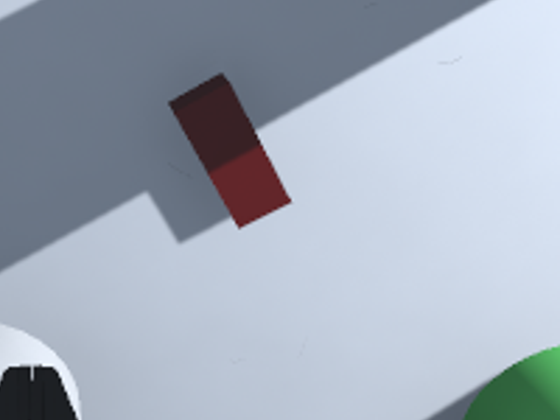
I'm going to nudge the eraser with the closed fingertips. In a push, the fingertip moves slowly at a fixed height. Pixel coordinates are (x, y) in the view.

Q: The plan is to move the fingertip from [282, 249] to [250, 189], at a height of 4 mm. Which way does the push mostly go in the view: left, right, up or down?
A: up

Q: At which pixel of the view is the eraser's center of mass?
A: [230, 152]

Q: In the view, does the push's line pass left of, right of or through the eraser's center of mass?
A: Through it

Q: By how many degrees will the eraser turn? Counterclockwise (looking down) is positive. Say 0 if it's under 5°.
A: 0
